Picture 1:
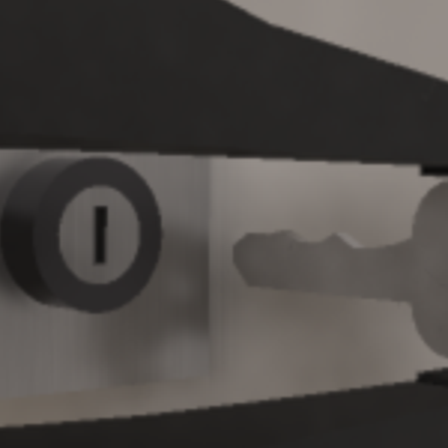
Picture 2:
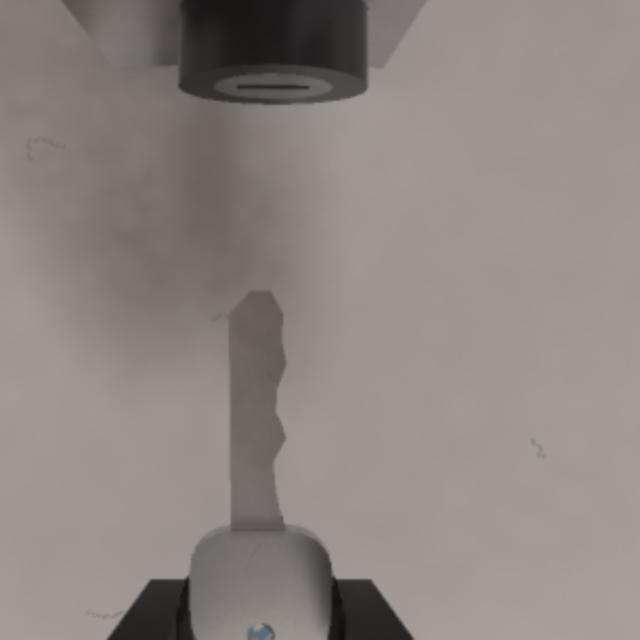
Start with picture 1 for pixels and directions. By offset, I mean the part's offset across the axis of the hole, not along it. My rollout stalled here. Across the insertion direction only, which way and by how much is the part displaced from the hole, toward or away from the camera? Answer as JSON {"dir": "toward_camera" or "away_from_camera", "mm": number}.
{"dir": "away_from_camera", "mm": 5.5}
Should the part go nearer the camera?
Yes
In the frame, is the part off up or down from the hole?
down
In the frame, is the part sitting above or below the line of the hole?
Below
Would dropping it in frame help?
No
